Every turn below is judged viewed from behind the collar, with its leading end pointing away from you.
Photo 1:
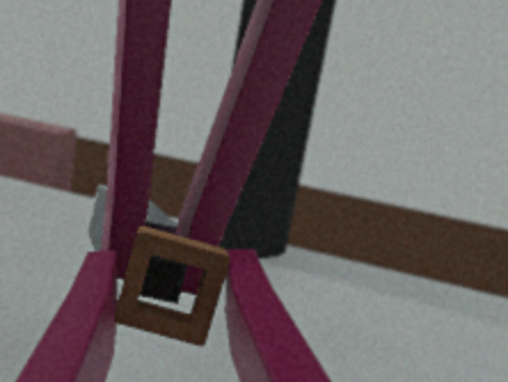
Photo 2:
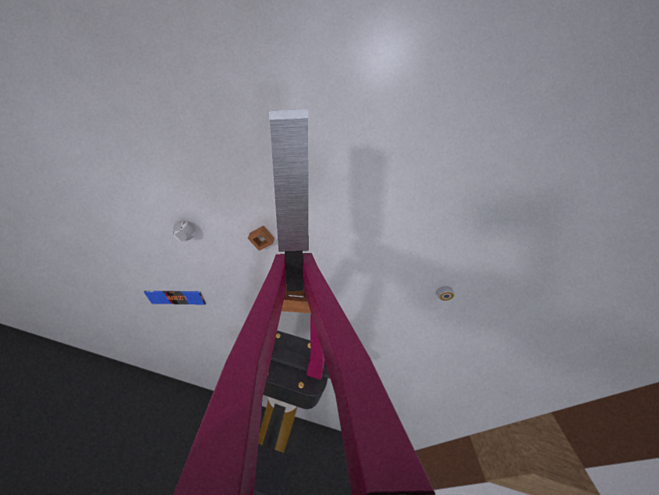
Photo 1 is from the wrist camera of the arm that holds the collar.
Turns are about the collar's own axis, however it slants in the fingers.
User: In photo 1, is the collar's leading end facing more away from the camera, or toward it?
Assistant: Away
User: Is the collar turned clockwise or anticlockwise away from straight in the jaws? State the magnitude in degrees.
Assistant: Clockwise, 16°
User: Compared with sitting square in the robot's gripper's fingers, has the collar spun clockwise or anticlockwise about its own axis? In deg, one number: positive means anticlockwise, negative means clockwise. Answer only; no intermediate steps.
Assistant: -16
